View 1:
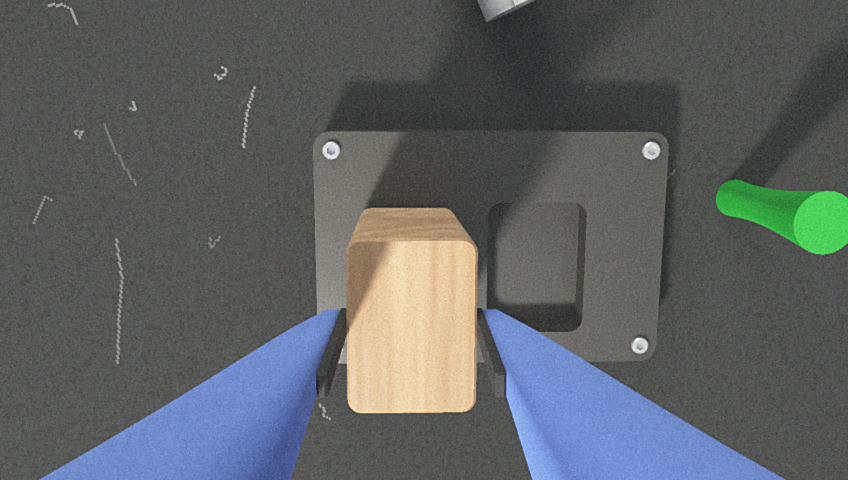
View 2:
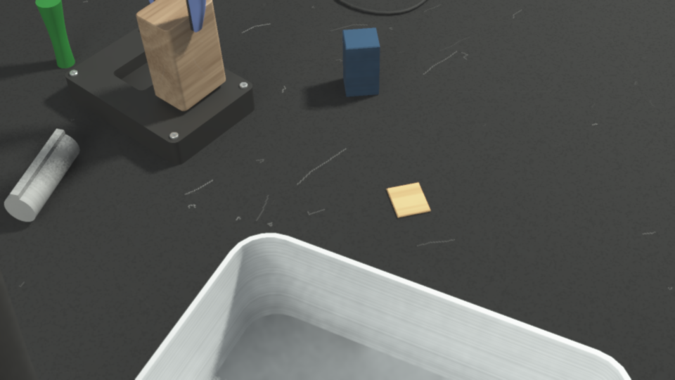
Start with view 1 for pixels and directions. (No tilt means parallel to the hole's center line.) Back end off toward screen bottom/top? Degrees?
Toward screen top, 2.1°
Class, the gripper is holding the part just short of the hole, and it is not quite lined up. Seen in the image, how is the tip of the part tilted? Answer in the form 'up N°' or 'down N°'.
down 2.1°
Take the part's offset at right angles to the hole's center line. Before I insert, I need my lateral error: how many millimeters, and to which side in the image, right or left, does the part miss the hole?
39.6 mm, left
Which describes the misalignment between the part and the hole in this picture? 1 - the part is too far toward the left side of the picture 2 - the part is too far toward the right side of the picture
1
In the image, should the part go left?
No
